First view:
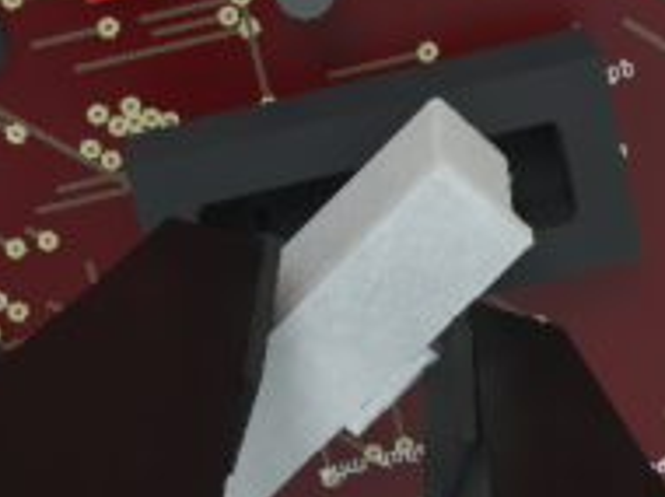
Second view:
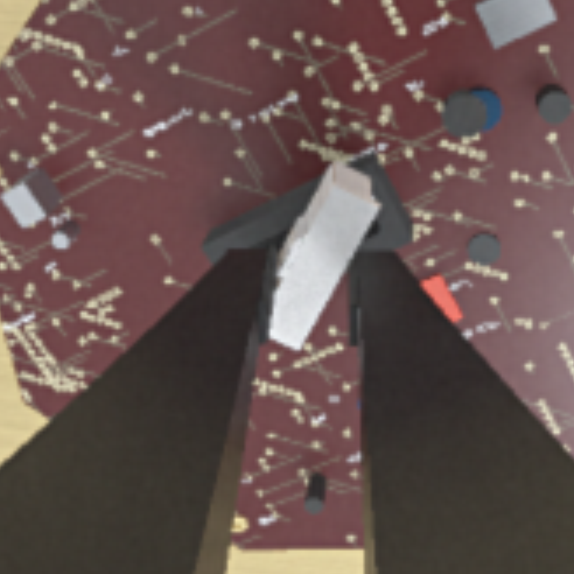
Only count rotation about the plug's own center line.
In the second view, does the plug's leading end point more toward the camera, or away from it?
Away

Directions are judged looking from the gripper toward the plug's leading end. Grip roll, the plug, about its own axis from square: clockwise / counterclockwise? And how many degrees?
Clockwise, 26.5 degrees
